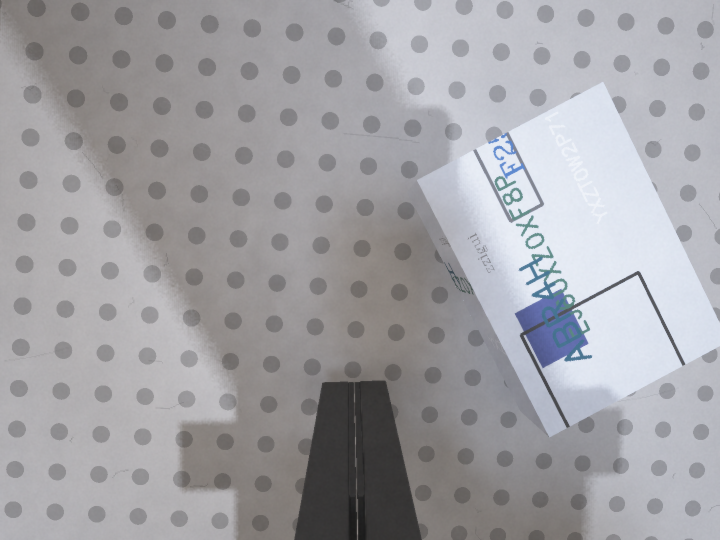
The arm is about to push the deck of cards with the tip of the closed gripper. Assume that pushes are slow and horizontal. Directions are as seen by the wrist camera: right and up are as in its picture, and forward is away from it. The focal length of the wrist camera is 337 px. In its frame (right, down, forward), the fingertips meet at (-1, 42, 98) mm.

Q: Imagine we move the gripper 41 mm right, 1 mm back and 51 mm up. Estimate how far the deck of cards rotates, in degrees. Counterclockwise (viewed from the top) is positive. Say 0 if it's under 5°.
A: -27

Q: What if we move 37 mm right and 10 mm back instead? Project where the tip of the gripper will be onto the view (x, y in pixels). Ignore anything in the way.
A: (497, 430)

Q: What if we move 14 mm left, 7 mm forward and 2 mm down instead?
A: (310, 409)
